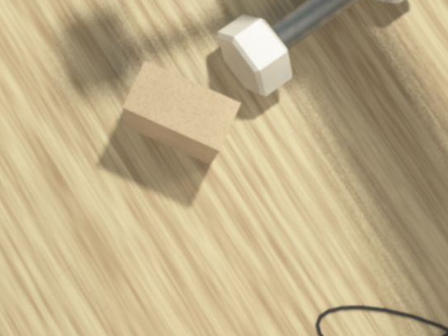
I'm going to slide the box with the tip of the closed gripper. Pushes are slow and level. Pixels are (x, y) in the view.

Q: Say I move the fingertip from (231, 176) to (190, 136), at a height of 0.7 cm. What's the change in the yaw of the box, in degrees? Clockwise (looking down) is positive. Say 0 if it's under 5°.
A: 0
